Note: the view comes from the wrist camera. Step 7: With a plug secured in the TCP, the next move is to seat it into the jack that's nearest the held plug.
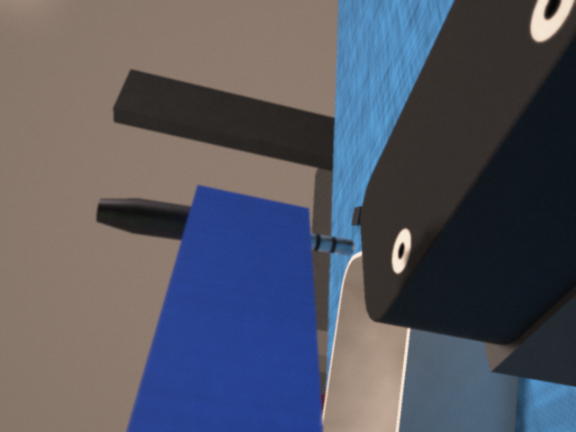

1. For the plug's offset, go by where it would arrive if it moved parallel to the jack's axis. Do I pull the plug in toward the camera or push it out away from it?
Push it out away from the camera, 1.6 mm.

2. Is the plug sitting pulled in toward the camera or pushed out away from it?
Pulled in toward the camera, 1.6 mm.

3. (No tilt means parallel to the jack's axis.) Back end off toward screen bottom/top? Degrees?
Toward screen bottom, 3°

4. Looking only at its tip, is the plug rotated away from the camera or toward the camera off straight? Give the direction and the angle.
Away from the camera, 4°

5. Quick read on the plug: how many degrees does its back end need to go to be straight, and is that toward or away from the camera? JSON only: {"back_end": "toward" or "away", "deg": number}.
{"back_end": "away", "deg": 4}

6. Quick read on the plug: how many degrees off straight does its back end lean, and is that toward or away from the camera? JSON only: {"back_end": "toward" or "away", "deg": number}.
{"back_end": "toward", "deg": 4}

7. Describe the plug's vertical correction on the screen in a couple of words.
Move it up
